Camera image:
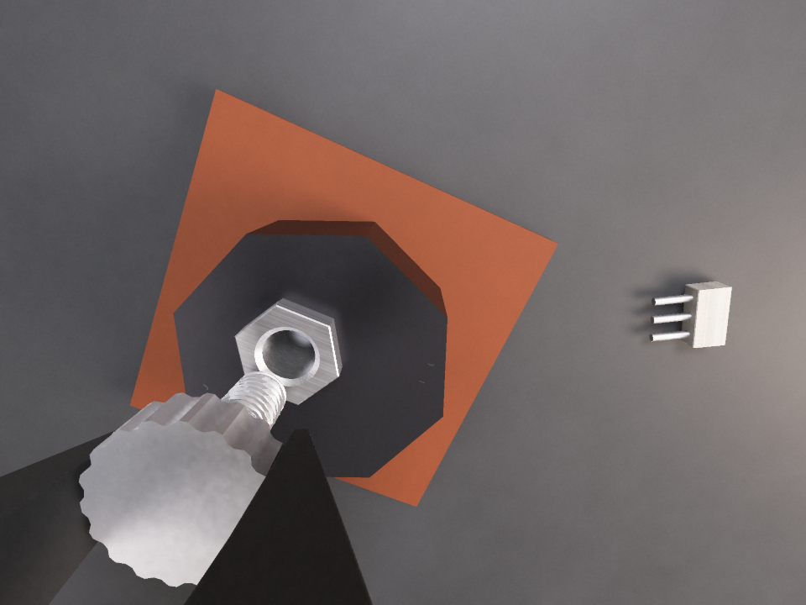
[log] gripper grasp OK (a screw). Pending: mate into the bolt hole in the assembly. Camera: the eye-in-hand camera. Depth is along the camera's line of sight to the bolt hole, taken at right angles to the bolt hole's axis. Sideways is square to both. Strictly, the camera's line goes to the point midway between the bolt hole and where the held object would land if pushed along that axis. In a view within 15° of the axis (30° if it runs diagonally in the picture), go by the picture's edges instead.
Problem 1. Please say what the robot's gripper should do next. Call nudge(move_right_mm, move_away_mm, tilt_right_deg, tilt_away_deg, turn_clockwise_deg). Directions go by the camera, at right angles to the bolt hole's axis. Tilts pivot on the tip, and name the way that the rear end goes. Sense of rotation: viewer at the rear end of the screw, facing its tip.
nudge(0.6, -12.3, 2, 3, 0)
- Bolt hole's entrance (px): (287, 357)
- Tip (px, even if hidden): (261, 394)
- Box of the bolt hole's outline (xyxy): [260, 332, 314, 381]
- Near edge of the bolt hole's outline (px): (300, 336)
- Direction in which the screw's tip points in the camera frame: [0.00, -0.25, 0.97]
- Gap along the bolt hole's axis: 0.0052 m
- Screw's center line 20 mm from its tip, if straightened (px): (236, 432)
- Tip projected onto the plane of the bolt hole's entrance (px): (266, 385)
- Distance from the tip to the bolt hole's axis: 0.0123 m
